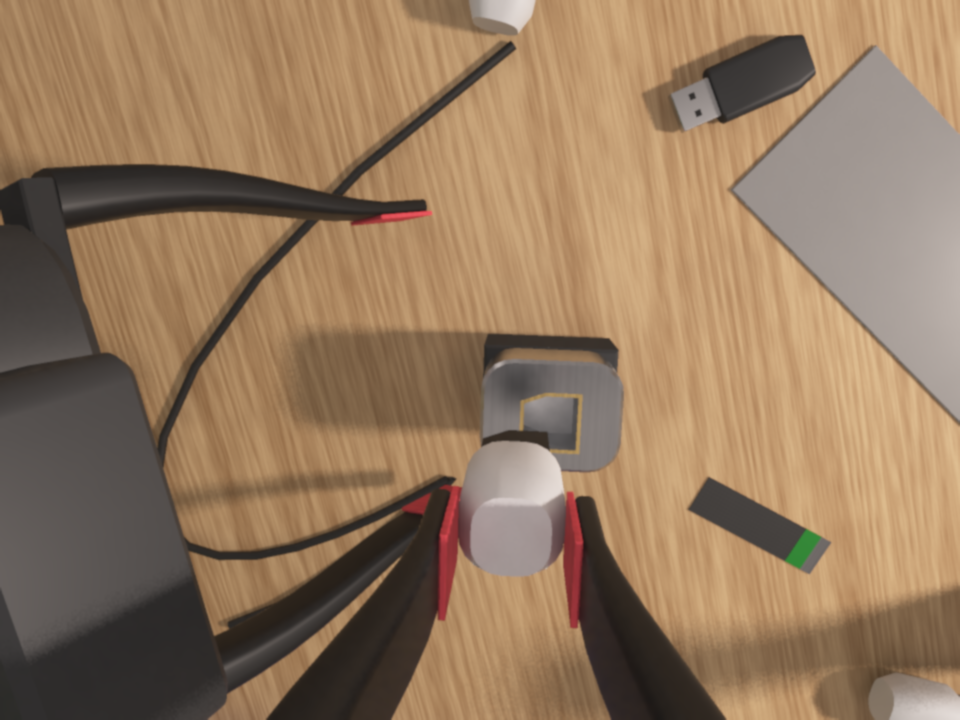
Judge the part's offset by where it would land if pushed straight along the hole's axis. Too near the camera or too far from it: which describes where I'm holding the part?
Too near the camera.
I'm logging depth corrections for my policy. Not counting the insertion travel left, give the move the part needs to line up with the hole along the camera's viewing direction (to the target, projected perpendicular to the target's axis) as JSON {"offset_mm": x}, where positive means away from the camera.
{"offset_mm": 2.5}
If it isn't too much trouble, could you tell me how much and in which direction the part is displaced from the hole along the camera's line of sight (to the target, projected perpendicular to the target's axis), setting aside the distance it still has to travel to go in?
2.5 mm toward the camera
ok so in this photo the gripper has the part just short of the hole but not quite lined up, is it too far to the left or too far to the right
too far to the left
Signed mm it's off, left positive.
9.3 mm
